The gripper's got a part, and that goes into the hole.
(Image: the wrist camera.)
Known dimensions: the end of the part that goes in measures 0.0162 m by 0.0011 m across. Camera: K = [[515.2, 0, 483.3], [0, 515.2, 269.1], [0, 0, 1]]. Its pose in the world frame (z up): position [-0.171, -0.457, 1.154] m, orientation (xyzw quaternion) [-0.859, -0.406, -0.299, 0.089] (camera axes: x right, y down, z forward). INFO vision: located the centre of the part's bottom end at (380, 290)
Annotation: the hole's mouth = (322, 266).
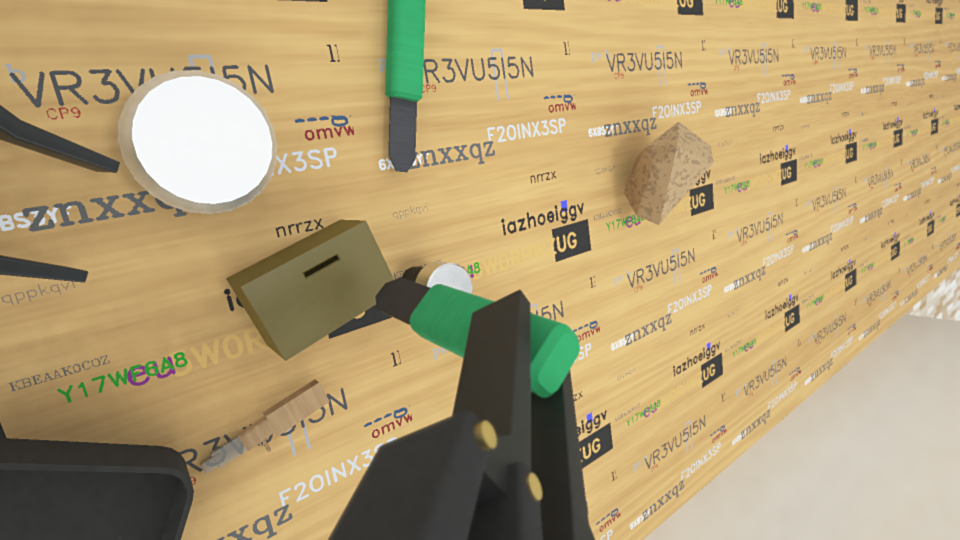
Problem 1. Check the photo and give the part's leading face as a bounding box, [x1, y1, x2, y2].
[375, 283, 386, 296]
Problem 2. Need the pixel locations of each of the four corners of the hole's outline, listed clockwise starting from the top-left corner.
(303, 273), (337, 254), (339, 259), (306, 277)
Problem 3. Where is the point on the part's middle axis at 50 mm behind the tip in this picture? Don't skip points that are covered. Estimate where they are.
(446, 316)
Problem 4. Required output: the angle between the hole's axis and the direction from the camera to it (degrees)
19.2°
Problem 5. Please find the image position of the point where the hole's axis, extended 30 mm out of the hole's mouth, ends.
(345, 272)
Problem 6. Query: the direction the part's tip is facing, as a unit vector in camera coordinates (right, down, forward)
[-0.61, -0.15, 0.78]
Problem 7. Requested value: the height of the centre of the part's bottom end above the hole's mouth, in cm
3.66 cm
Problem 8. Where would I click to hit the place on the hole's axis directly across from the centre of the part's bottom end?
(351, 273)
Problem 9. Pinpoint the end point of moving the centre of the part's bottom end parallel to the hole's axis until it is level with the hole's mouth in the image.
(348, 280)
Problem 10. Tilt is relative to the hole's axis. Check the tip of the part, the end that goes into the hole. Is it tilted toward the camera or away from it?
Toward the camera
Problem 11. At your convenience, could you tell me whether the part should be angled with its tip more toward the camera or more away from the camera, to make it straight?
Away
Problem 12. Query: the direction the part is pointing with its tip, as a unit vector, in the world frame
[-0.07, 0.01, -1.00]
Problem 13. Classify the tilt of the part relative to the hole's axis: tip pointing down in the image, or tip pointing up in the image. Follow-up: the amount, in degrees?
up, 3.0°
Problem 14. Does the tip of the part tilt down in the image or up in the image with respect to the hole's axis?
up
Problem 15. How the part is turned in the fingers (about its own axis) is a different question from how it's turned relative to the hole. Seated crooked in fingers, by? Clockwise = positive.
-9.8°
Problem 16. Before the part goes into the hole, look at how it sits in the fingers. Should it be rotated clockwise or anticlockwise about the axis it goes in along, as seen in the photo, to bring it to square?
It should be rotated clockwise.
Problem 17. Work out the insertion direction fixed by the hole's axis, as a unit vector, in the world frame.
[0.00, 0.00, -1.00]
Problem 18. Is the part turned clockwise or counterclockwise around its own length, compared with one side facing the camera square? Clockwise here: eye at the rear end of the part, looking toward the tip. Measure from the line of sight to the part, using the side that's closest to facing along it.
clockwise
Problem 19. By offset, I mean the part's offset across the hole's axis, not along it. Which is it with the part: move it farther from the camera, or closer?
Move it closer to the camera, 14.3 mm.
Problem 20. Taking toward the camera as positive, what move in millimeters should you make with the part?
14.3 mm
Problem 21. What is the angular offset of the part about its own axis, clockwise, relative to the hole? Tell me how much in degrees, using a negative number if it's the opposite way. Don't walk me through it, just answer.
-23.1
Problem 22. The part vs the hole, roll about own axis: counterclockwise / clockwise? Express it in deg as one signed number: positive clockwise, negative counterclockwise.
-23.1
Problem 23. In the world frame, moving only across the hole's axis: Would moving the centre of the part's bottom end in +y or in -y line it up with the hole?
-y
